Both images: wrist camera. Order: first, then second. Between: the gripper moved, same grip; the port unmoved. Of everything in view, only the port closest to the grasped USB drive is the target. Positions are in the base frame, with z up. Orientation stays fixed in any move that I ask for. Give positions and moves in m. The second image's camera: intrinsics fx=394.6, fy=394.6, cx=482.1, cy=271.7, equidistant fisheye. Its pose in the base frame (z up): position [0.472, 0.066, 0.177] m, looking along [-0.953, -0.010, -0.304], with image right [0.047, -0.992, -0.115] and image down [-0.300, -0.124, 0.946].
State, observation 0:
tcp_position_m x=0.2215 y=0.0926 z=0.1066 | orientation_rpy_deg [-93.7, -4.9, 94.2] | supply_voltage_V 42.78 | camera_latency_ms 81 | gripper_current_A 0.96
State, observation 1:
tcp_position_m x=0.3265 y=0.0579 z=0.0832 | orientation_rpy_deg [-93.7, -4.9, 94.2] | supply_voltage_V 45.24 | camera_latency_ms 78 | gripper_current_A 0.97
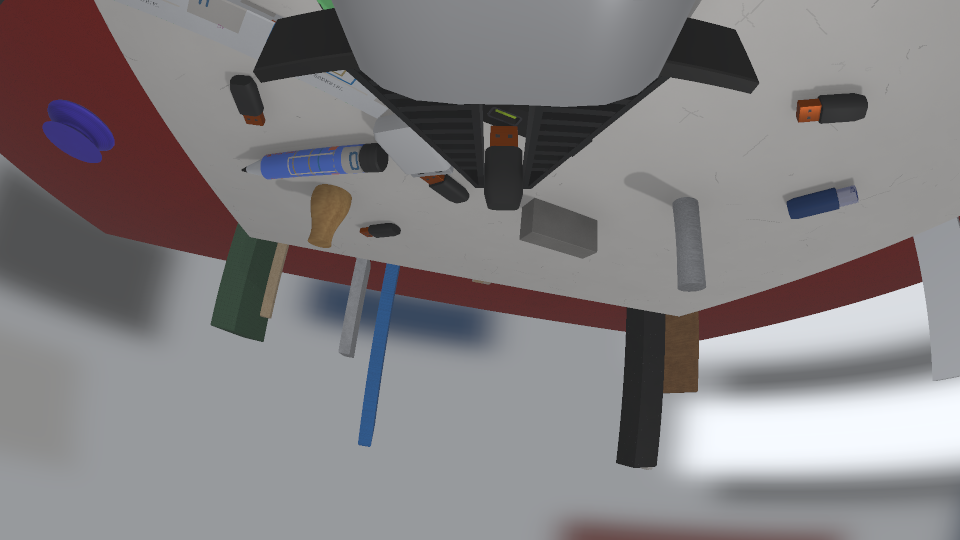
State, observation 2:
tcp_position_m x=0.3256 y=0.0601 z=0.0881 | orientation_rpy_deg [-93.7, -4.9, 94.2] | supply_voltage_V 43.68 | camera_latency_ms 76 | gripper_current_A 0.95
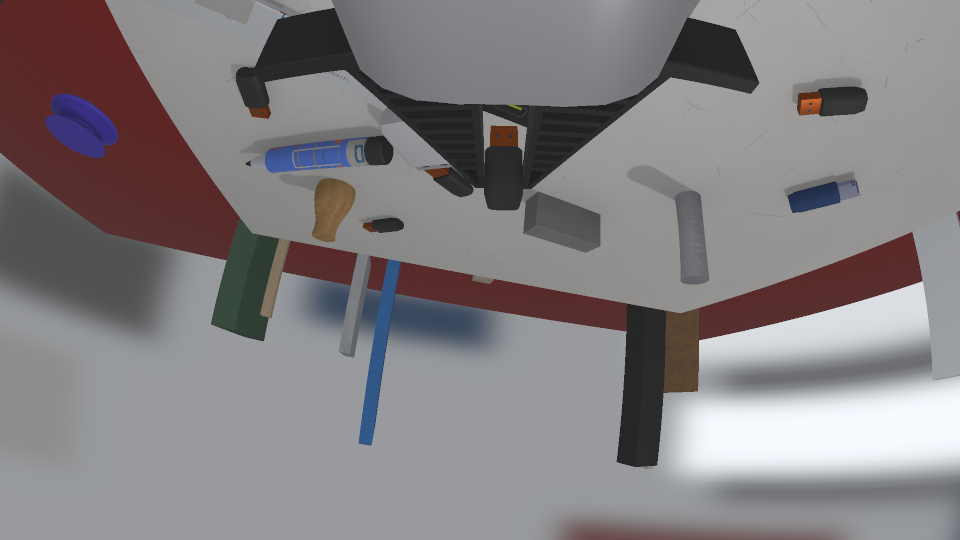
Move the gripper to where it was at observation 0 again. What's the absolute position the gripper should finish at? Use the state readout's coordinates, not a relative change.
x=0.2215 y=0.0926 z=0.1066
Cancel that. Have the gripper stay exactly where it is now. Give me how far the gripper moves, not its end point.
x=0.0000 y=0.0000 z=0.0000
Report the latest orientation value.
[-93.7, -4.9, 94.2]
